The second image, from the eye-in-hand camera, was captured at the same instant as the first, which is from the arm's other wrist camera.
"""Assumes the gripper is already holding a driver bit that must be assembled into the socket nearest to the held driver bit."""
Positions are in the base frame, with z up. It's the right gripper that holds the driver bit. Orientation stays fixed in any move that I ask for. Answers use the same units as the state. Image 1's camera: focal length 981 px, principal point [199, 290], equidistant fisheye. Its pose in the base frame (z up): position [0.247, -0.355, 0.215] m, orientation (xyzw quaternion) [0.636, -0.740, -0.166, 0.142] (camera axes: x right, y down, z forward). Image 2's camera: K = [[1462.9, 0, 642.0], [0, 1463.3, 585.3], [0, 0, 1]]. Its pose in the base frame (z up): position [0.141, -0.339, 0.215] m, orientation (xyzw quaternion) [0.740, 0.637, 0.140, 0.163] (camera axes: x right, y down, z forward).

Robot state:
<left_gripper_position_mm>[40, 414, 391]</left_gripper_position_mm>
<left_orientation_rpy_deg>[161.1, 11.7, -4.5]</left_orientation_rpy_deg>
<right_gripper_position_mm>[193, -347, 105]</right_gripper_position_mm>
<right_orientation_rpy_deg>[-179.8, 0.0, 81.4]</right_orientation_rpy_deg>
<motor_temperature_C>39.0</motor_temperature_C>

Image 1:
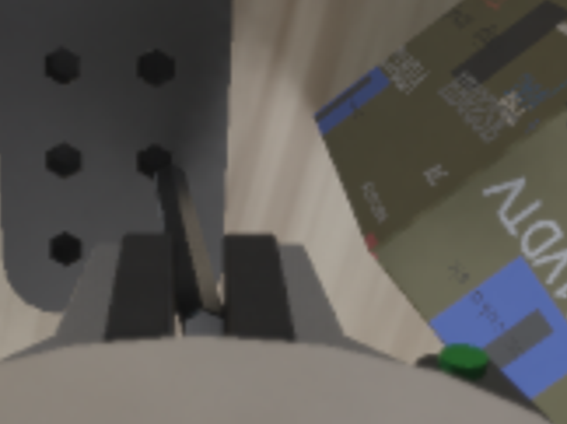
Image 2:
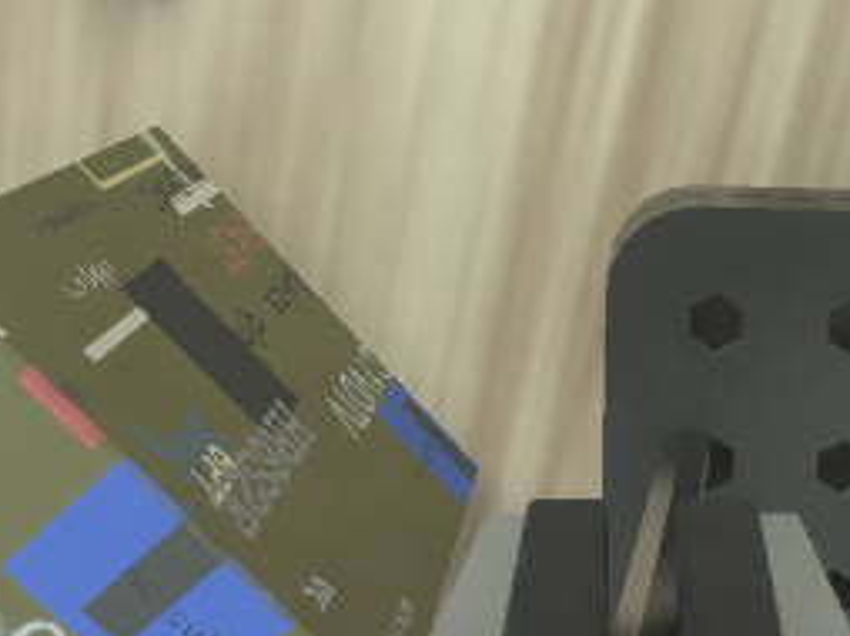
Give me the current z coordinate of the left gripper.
391 mm
